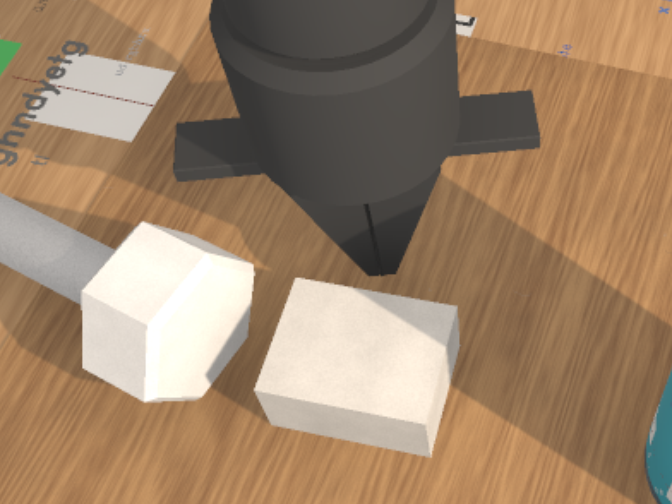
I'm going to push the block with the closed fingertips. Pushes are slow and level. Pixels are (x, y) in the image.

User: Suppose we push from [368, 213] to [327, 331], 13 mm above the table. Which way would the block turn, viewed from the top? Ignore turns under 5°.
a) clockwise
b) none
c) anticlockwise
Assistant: c
